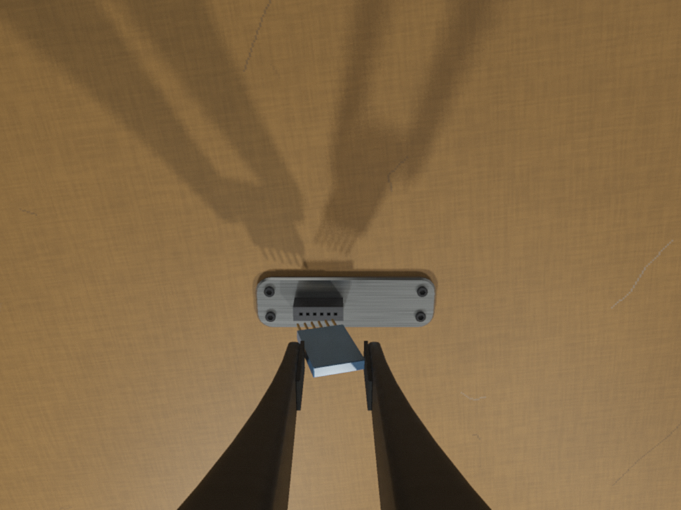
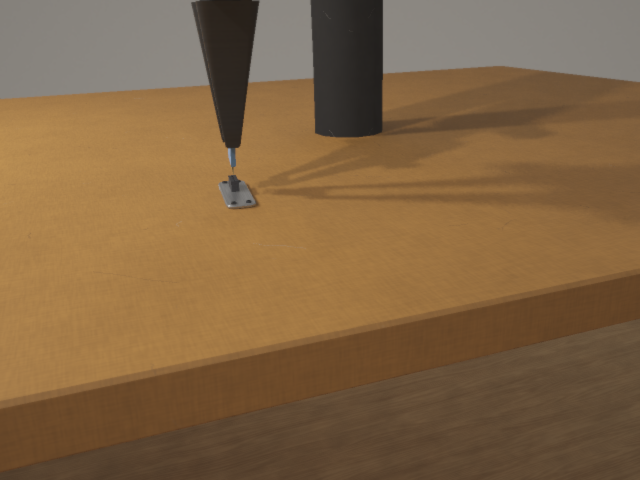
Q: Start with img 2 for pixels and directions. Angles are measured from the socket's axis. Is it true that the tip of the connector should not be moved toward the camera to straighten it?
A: No
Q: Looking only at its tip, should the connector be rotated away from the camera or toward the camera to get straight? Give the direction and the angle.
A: Toward the camera, 16°
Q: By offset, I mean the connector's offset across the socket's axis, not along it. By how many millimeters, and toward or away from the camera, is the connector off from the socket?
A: 1 mm away from the camera.
